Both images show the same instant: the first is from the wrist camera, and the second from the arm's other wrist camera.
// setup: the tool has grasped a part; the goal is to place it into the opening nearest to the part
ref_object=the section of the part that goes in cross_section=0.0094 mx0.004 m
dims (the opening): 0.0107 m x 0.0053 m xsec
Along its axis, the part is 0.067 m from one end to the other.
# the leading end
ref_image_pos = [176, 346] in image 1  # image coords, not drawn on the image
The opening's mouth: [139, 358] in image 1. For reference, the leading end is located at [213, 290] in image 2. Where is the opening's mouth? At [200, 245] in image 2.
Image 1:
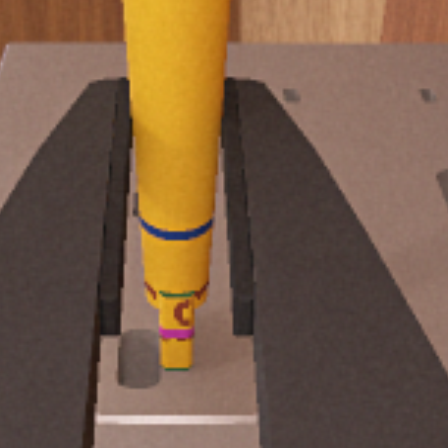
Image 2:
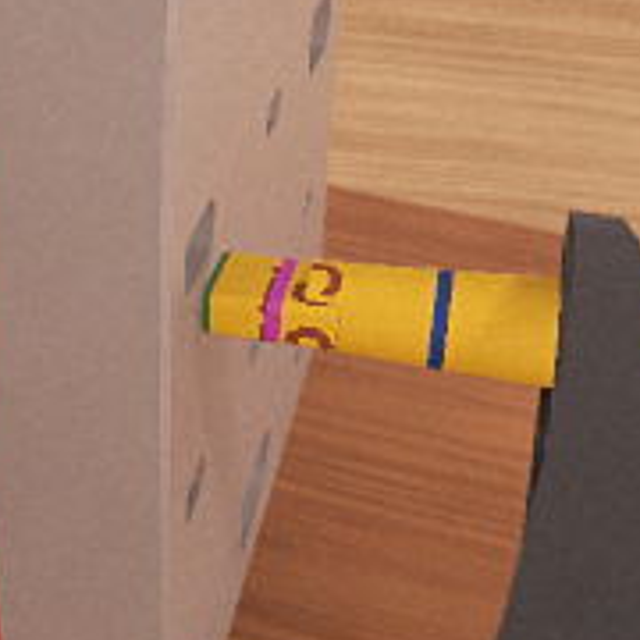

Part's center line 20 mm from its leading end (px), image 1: [176, 210]
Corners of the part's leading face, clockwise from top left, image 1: [161, 322], [191, 322], [192, 370], [161, 370]
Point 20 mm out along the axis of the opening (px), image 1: [135, 223]
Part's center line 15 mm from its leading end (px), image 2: [386, 312]
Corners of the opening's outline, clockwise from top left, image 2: [215, 192], [213, 247], [184, 303], [185, 244]
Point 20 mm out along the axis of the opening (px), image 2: [438, 275]
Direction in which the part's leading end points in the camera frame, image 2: [-0.99, -0.12, 0.02]
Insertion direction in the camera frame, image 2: [-0.99, -0.12, 0.02]
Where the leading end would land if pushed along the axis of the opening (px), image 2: [201, 288]
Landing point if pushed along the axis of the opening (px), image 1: [176, 352]
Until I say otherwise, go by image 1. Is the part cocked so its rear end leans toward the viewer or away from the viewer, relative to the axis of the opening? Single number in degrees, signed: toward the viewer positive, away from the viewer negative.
0.0
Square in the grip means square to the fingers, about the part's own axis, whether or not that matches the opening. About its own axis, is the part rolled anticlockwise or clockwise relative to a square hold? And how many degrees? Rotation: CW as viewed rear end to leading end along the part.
0.0°
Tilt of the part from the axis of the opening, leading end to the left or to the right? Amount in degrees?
0.0°
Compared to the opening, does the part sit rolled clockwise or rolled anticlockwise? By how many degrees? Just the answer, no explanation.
0.0°
